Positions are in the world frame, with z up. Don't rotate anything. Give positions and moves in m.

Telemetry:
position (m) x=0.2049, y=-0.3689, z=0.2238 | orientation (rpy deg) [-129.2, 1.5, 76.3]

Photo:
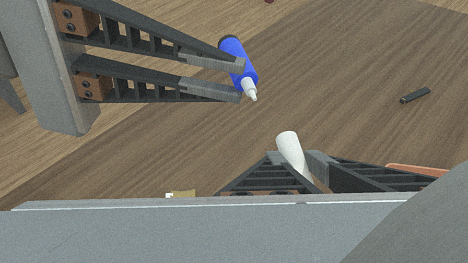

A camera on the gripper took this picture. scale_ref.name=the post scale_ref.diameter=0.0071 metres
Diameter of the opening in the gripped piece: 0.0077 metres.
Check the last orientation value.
[-129.2, 1.5, 76.3]
